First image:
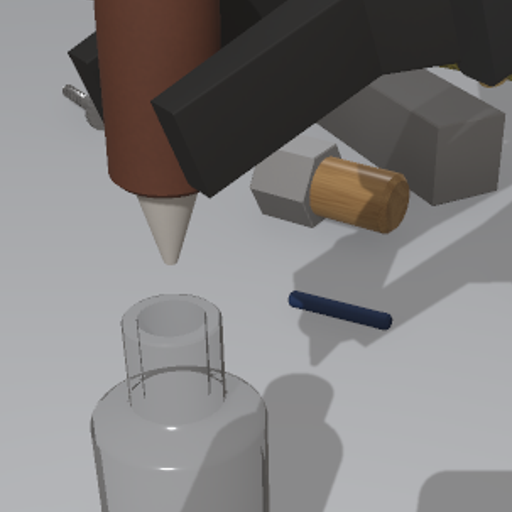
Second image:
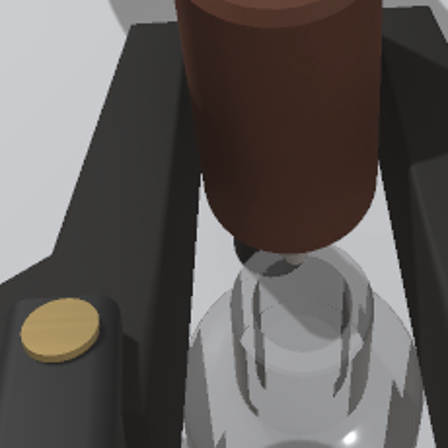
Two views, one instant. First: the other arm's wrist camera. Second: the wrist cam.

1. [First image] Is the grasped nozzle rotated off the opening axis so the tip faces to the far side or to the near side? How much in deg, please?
far side, 1 deg

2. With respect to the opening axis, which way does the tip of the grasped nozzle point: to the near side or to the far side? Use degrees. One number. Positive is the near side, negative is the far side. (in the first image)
-1

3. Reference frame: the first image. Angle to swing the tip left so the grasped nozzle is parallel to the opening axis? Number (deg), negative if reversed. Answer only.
-1
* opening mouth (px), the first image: [171, 318]
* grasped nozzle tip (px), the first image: [170, 261]
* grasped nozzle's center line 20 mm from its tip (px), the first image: [164, 149]
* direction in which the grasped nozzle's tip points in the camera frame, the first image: [-0.01, 0.80, 0.60]
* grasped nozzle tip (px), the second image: [295, 255]
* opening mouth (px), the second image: [302, 301]
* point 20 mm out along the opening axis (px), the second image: [302, 211]
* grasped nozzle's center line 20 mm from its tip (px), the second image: [289, 154]
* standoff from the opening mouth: 11.3 mm
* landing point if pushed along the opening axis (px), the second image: [295, 304]
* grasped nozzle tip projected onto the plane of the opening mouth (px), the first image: [175, 319]

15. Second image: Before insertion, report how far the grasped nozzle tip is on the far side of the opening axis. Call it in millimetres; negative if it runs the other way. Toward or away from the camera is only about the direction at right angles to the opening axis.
-0.3
